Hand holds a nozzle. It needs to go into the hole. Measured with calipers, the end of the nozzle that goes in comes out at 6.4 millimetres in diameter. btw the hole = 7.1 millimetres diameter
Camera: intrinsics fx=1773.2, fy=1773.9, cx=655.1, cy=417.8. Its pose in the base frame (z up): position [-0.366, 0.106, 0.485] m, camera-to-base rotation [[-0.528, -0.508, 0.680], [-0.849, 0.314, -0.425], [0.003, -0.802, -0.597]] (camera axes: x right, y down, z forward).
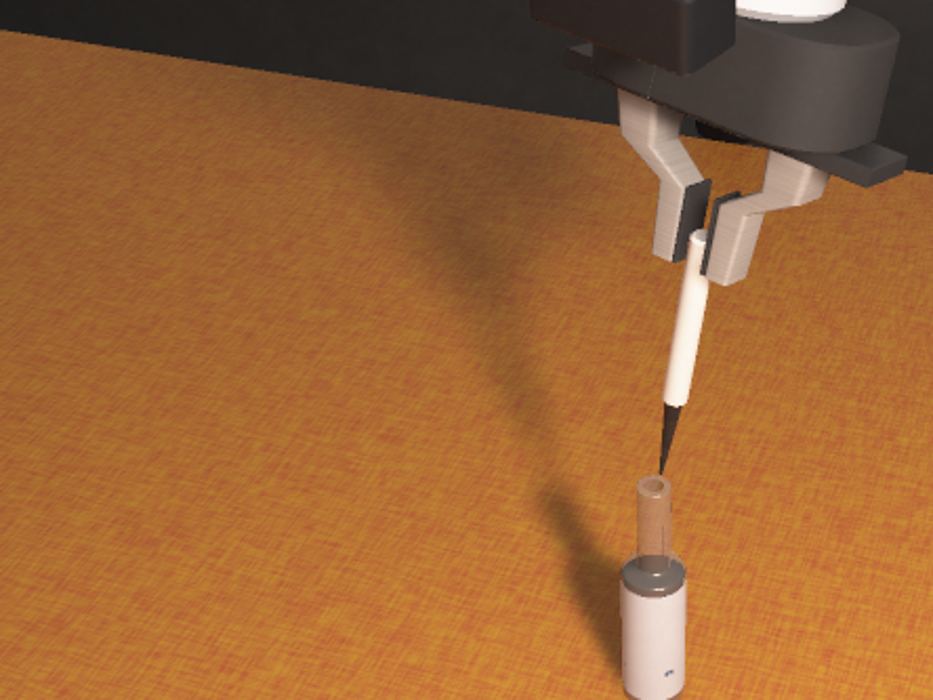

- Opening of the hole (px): [653, 485]
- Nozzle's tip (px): [660, 473]
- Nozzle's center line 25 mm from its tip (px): [670, 420]
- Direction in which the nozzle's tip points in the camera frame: [-0.13, 0.74, 0.66]
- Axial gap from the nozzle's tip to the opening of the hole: 3.2 mm
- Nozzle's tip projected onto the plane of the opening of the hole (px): [660, 480]
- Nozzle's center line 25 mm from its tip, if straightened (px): [661, 416]
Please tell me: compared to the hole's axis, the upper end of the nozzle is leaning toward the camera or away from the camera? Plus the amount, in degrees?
5 degrees toward
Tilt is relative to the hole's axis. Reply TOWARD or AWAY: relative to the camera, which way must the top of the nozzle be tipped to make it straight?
AWAY
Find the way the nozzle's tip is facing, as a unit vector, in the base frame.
[0.14, 0.06, -0.99]
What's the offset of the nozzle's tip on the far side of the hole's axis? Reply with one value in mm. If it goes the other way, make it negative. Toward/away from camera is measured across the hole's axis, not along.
+2.6
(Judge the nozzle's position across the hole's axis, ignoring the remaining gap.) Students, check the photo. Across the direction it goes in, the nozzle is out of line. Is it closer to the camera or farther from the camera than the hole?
Farther
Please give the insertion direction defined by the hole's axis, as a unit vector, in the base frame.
[0.00, 0.00, -1.00]
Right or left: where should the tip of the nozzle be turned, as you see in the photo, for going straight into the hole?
right
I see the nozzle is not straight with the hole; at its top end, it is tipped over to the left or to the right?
It is tipped to the right.
